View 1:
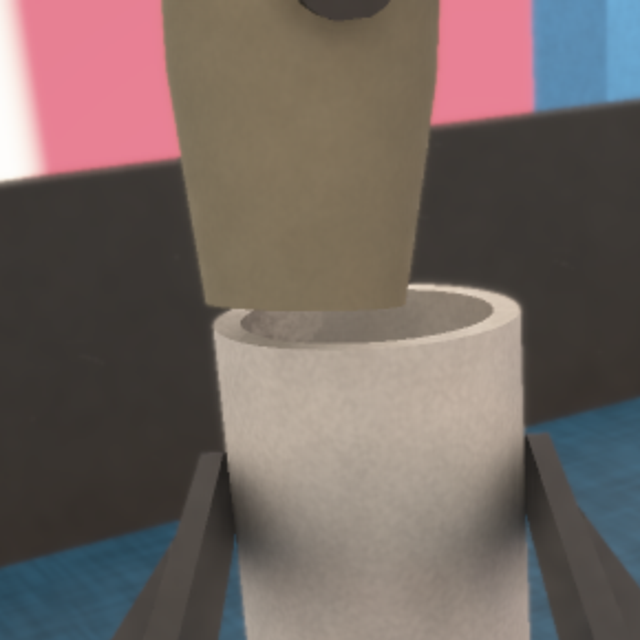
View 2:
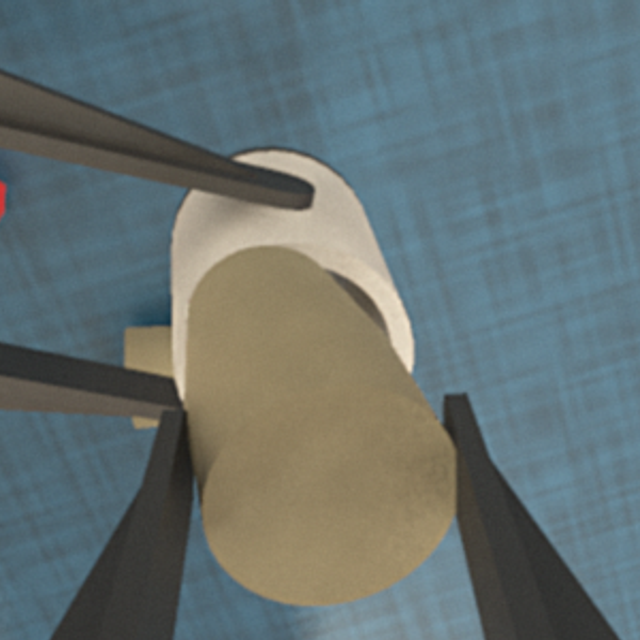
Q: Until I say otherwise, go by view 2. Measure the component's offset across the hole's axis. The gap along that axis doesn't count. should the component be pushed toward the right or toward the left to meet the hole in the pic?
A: toward the right
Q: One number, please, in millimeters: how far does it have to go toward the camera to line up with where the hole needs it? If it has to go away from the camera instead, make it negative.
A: -8 mm
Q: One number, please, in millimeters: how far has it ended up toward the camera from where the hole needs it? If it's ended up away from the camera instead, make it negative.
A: +8 mm
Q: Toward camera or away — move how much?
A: 8 mm away from the camera.
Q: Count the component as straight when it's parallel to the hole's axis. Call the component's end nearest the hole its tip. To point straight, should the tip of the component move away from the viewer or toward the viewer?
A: away
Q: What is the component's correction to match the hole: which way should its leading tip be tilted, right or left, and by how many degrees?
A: Right, 5 degrees
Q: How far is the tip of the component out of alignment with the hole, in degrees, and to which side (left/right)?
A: 5 degrees, left
